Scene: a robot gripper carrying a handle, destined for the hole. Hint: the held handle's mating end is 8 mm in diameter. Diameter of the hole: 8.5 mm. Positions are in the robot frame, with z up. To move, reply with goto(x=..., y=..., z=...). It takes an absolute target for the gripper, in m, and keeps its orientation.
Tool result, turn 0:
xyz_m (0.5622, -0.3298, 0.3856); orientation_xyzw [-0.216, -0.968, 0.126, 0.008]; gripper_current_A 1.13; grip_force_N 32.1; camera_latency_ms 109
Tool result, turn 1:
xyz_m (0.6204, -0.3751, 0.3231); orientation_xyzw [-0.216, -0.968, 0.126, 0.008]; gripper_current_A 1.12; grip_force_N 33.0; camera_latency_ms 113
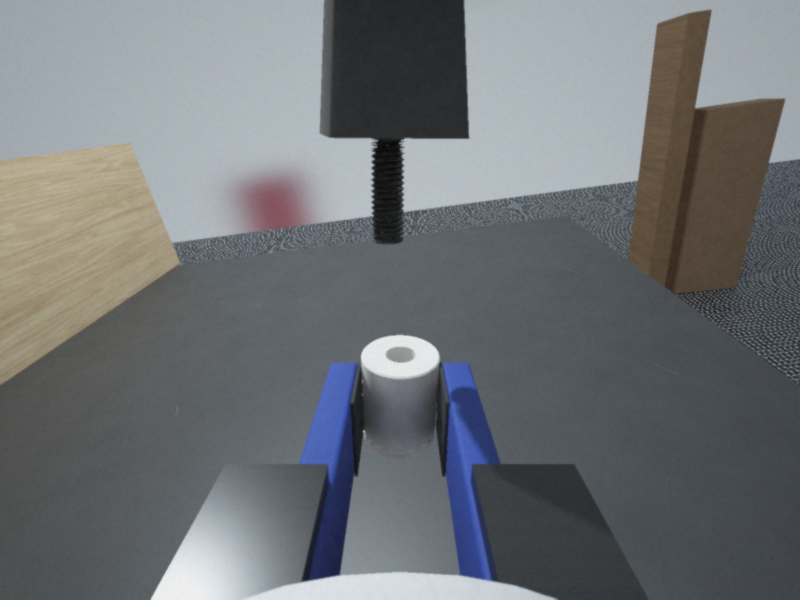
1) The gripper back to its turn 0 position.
goto(x=0.5622, y=-0.3298, z=0.3856)
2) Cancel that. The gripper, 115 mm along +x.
goto(x=0.7354, y=-0.3751, z=0.3231)
